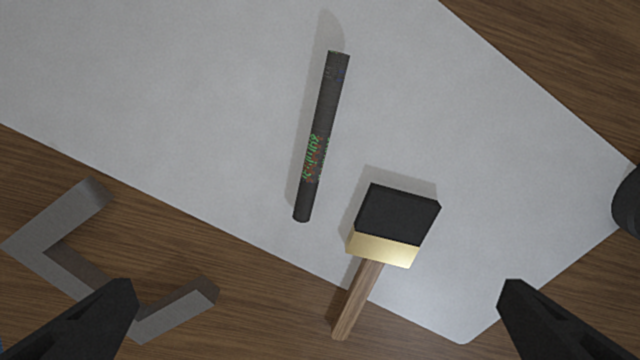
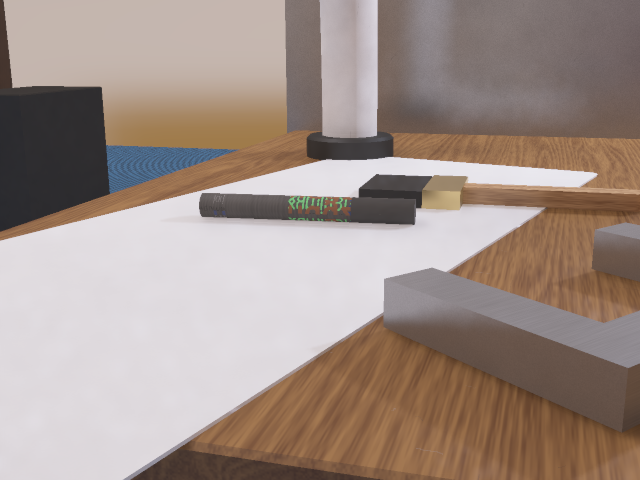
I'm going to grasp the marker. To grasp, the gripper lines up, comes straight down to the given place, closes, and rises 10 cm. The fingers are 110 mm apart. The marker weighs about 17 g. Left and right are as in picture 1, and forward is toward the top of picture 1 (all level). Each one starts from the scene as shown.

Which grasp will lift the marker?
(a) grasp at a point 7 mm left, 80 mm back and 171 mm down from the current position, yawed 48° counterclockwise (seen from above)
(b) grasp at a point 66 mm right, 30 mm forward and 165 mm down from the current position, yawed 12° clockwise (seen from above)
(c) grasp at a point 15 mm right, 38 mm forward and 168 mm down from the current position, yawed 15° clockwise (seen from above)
(c)

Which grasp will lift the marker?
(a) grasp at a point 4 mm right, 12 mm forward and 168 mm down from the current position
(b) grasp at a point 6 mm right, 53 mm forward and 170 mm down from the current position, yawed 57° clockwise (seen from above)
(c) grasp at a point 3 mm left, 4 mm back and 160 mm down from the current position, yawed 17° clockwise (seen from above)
(a)

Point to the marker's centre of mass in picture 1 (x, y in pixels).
[317, 145]

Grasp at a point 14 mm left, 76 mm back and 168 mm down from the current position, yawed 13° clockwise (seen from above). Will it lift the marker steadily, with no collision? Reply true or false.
false
